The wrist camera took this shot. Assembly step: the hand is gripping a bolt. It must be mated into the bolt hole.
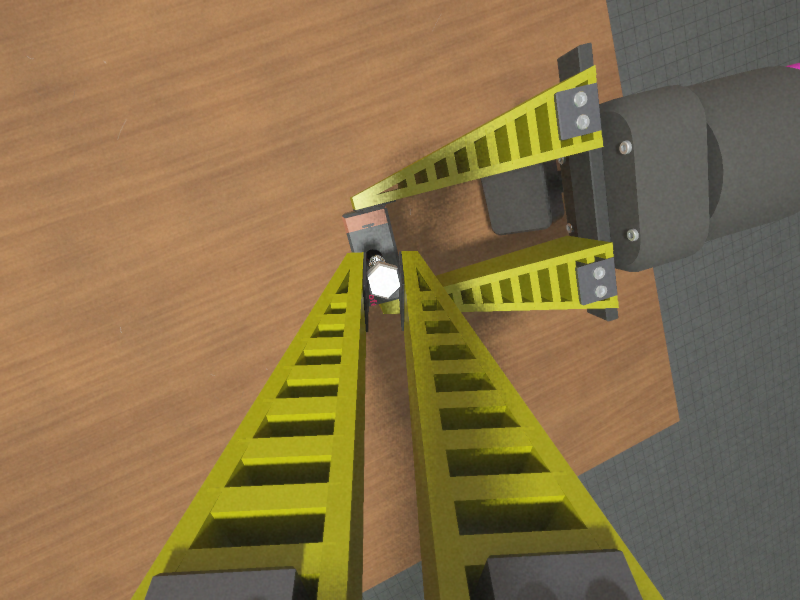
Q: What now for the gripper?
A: Swing the bolt's rear end 3 deg left, pivoting on its tip. Shift the bolt 1.3 mm left. Then guide it straight in.
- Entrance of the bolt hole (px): (373, 258)
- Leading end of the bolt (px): (377, 263)
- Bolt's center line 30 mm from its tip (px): (384, 281)
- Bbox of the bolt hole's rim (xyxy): [363, 249, 382, 268]
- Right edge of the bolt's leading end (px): (385, 263)
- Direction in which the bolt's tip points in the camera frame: [-0.12, -0.25, 0.96]
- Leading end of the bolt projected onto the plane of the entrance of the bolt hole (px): (376, 257)
